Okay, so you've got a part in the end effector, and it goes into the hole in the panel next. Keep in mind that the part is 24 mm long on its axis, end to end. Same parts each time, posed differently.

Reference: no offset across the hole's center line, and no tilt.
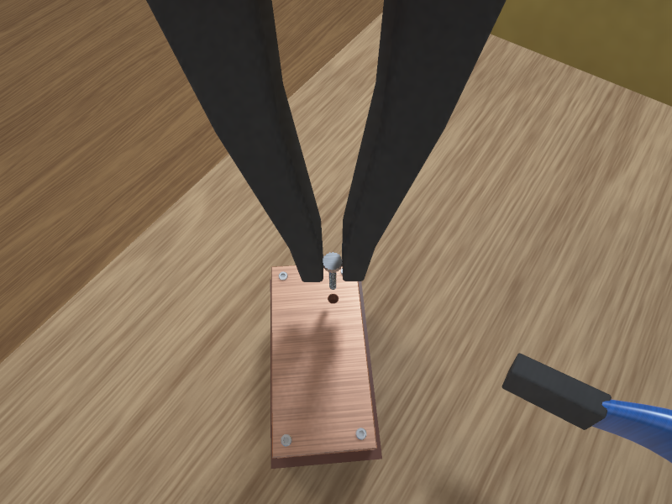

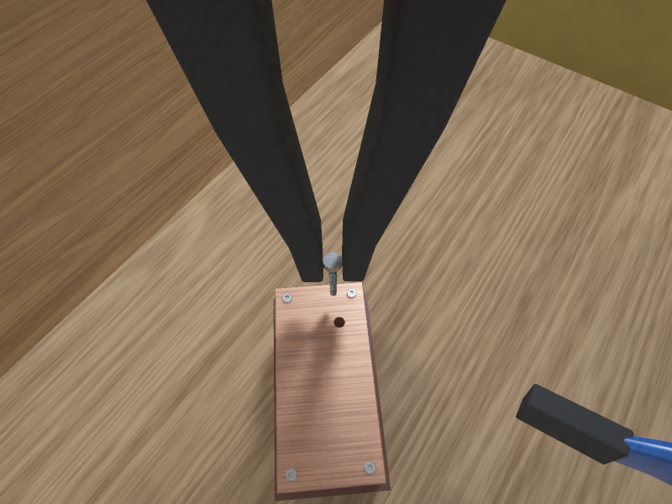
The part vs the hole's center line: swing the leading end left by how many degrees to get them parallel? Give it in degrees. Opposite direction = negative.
0.5

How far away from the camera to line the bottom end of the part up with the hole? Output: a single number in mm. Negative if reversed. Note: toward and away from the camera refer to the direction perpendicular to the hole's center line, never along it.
-8.4

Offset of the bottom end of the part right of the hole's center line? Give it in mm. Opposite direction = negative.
-2.5

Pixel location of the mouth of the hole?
(339, 322)

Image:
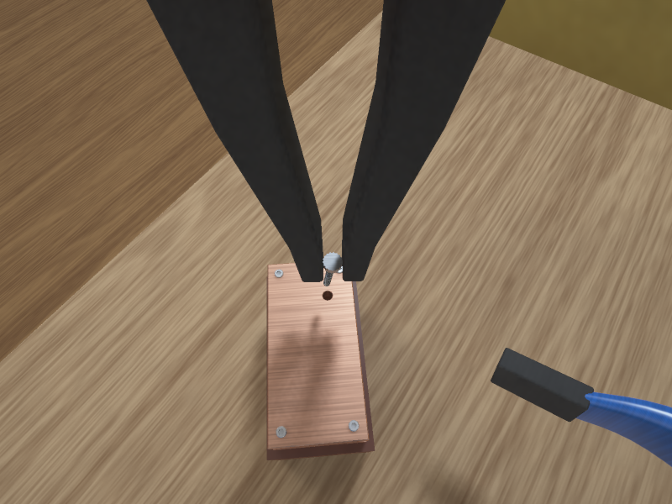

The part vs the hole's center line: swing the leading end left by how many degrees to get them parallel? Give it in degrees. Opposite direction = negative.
-6.3

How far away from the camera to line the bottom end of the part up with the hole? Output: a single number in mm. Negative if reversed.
1.5

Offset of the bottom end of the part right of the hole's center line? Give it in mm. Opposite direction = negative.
-0.1

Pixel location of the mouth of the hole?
(327, 295)

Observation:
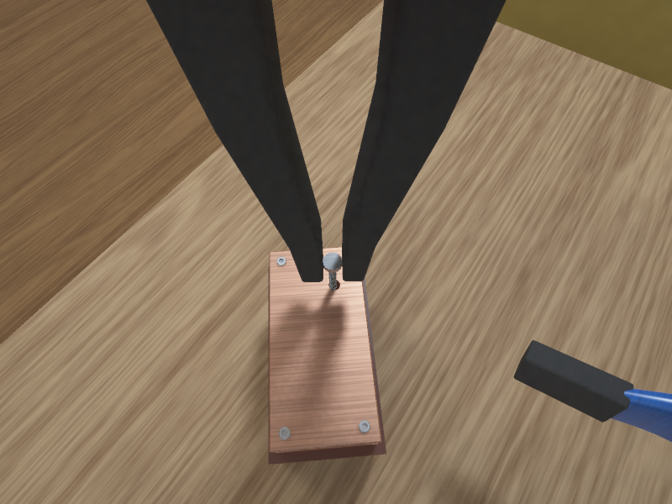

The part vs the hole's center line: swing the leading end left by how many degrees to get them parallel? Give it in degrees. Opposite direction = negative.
0.0

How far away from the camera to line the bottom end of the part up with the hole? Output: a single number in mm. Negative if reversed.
1.7

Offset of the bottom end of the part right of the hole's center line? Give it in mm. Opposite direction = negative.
-0.6

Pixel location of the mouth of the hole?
(334, 284)

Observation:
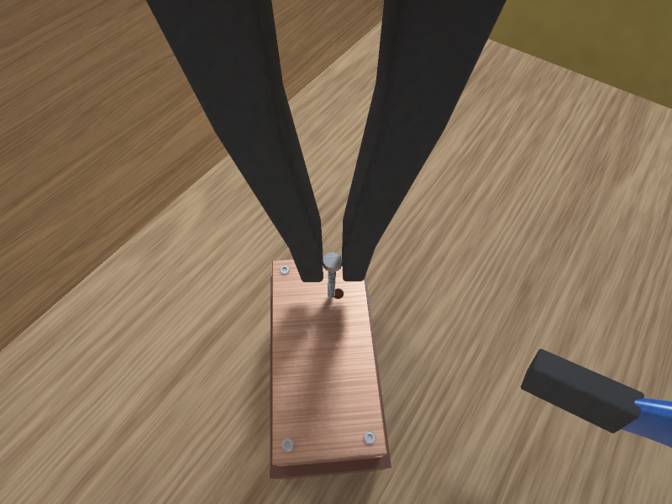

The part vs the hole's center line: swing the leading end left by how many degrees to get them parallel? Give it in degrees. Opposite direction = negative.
-1.4

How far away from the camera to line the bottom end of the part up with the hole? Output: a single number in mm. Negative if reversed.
1.9

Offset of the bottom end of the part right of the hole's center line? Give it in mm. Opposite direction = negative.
-2.9

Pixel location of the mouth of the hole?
(338, 293)

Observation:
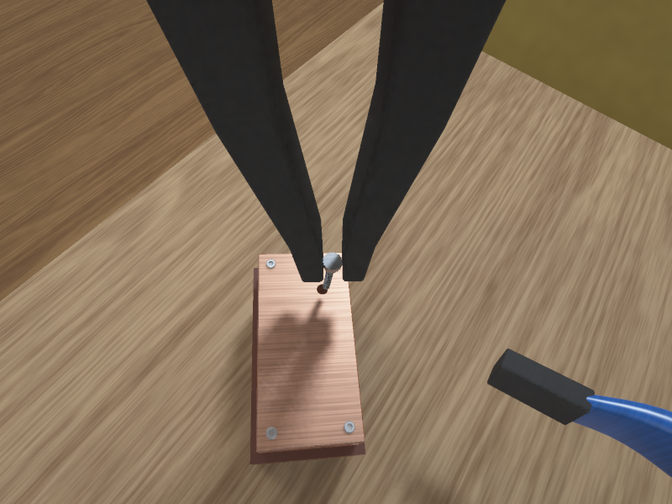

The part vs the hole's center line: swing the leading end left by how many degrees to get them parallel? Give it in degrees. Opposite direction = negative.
-0.6

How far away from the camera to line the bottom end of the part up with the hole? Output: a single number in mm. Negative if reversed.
1.7

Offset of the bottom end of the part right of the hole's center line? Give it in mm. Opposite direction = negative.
1.3

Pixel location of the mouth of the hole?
(322, 289)

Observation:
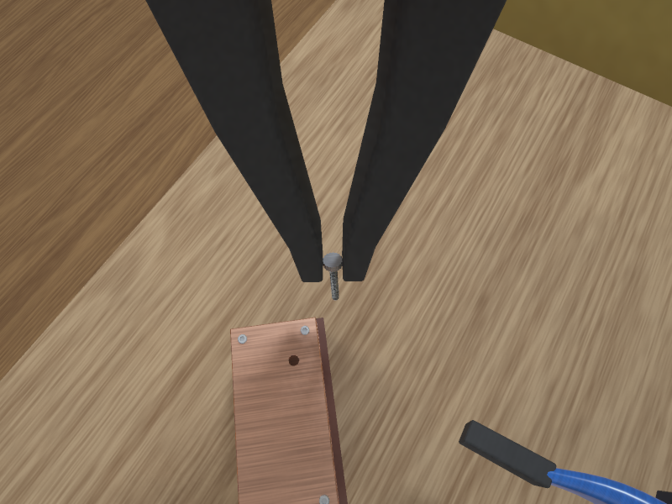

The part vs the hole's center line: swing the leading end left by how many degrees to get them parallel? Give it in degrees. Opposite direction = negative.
3.0

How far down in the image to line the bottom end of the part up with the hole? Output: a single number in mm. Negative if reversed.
22.4

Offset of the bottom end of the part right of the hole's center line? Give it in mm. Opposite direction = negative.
18.2

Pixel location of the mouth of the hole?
(293, 360)
